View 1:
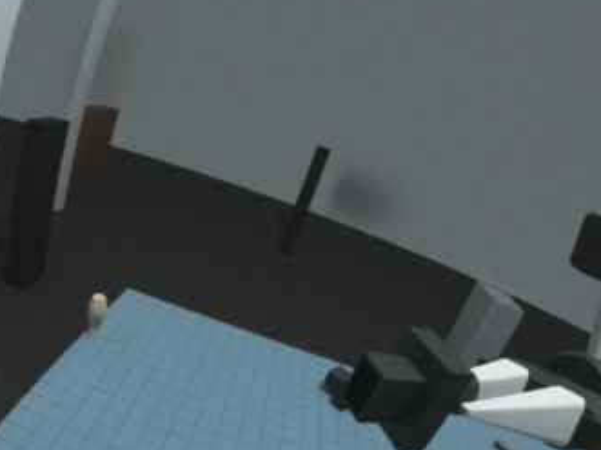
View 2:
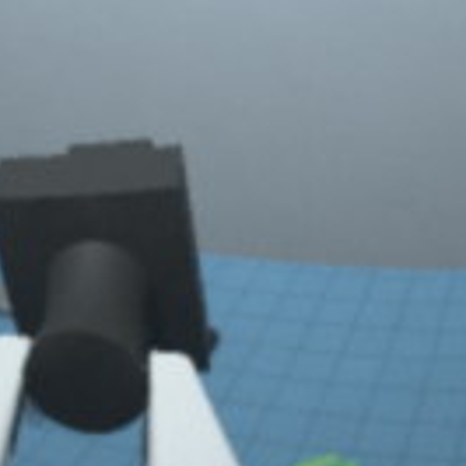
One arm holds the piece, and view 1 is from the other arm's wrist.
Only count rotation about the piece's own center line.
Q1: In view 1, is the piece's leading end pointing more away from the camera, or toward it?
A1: Toward
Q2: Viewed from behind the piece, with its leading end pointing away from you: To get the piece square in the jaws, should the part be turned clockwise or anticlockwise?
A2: Clockwise
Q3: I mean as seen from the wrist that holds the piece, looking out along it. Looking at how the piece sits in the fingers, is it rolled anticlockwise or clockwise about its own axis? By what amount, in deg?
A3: 14° anticlockwise
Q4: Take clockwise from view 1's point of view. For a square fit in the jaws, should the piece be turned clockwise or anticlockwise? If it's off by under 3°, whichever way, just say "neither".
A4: Anticlockwise
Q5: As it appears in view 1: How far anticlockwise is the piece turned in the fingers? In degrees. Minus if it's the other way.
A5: -14
